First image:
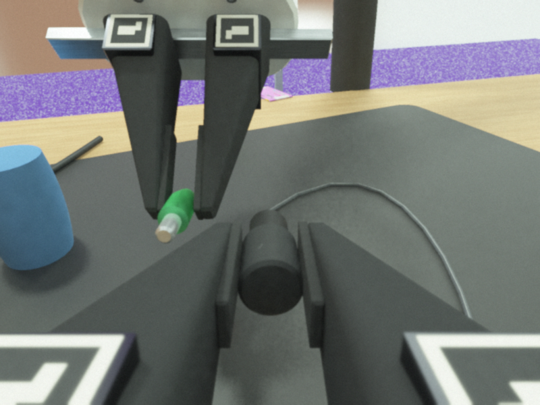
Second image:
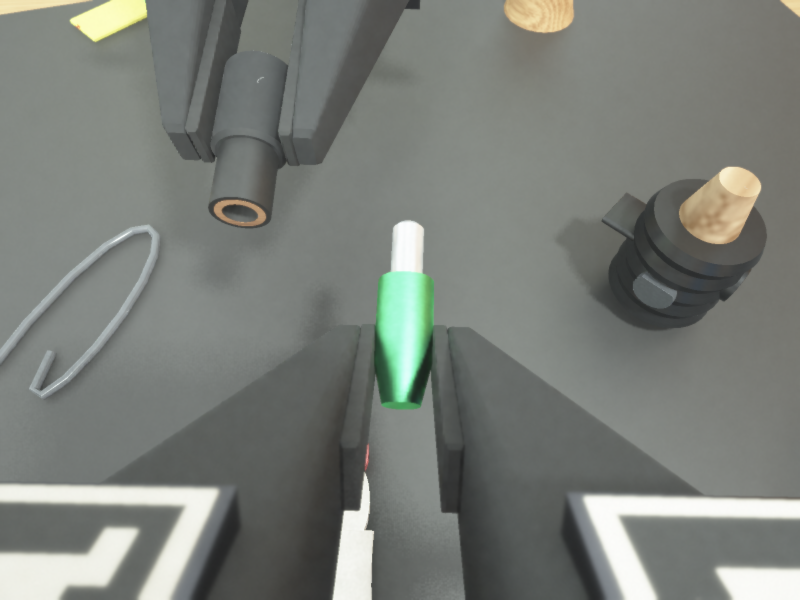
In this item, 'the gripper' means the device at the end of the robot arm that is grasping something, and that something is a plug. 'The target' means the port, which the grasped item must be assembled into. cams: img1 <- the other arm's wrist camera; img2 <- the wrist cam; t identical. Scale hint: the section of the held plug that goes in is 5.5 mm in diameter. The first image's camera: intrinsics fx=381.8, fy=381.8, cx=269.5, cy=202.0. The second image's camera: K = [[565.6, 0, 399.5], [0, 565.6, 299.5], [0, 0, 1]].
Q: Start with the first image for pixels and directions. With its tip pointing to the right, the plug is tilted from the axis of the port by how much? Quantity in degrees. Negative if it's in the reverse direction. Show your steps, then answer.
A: Tip at [164, 236]
30 mm back along its center line: [185, 198]
If it were straight, that would be at [184, 198]
The difference has a component of 1.1 px to the right
At about 2.87 px/mm, that's 1.1 / 2.87 = 0.4 mm
Its back end leans asin(0.4 / 30) = 1° that way, so its tip points to the left
Final answer: -1
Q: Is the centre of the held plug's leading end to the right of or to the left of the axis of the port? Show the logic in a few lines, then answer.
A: Tip at [164, 236], port at [268, 227]
Gap along the axis ≈ 0.2 mm
Pushed straight in, it lands at [163, 236]
Its miss has a component of 98.9 px to the left
Scale that way ≈ 3.59 px/mm
Offset = 98.9 / 3.59 = 27.5 mm
Final answer: Left
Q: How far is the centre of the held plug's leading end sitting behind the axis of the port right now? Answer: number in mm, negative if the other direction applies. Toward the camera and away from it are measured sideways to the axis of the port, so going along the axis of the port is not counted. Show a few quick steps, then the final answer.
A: The first image: tip at [164, 236], port at [268, 227]
The second image: tip at [408, 225], port at [240, 213]
Let g be the gap along the axis, d the offset away from the first image's camera, and s the offset to the right in the first image
s ≈ -27.6 mm
In the first image it looks -1.4 mm out along the axis: 0.42 g - 0.86 d - 0.28 s = -1.4
In the second image it looks -3.2 mm out along the axis: 0.88 g + 0.4 d + 0.27 s = -3.2
Solving: g = 0.0 mm, d = 10.6 mm
Final answer: 10.6
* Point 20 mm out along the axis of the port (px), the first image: [267, 201]
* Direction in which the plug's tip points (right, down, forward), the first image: [0.01, 0.36, -0.93]
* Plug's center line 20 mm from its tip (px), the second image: [404, 332]
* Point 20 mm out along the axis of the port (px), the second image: [223, 321]
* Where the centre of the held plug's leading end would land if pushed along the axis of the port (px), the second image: [408, 225]
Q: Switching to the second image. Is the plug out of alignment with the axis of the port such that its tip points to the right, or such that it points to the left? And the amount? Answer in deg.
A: 1° right
